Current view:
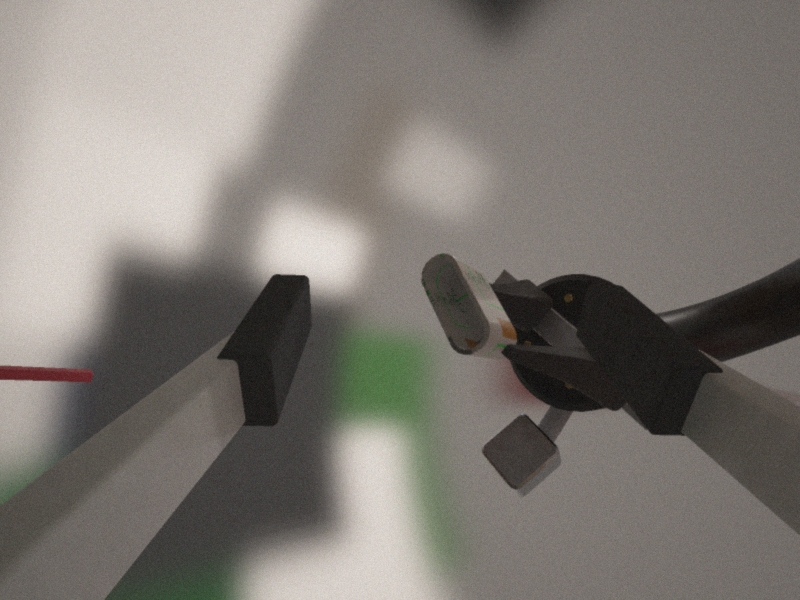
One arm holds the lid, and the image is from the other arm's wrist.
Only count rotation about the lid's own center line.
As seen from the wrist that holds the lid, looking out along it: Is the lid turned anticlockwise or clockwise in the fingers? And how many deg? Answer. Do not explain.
17° anticlockwise
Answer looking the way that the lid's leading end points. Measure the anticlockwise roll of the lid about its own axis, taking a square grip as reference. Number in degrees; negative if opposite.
17
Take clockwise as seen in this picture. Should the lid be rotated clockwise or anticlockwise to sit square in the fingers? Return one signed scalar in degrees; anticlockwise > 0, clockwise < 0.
17
